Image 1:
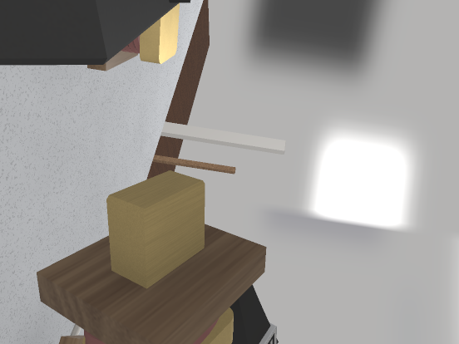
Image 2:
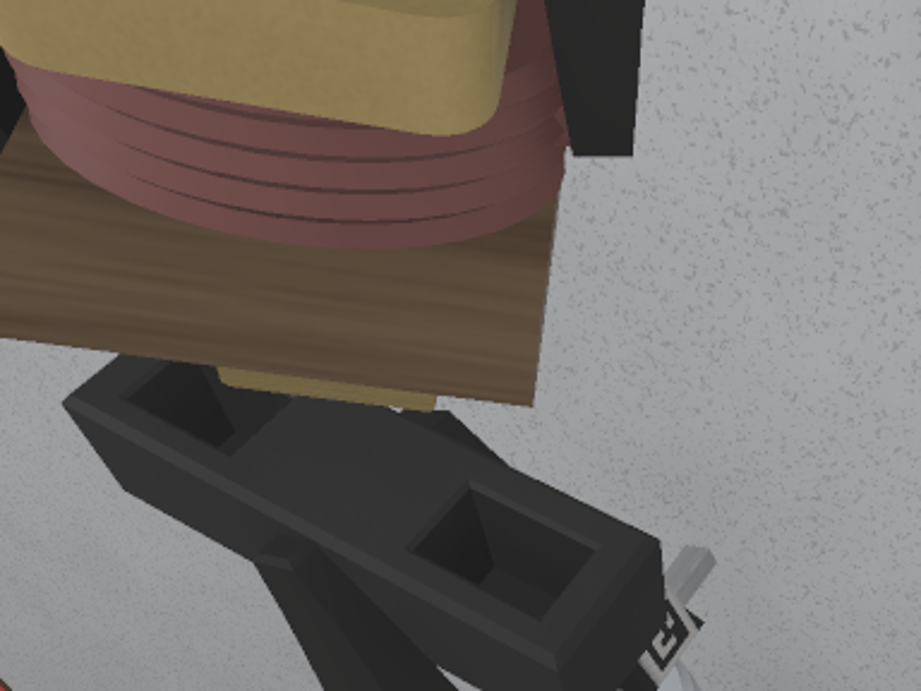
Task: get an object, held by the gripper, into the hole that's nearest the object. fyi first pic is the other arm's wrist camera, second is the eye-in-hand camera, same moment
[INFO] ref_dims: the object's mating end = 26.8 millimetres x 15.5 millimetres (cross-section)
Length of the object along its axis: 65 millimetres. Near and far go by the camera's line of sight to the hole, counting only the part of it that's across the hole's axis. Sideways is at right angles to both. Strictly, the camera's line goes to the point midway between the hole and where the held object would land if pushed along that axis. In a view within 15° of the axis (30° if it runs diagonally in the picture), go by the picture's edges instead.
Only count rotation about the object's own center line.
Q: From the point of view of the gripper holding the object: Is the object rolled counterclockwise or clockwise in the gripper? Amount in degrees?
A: 0 deg
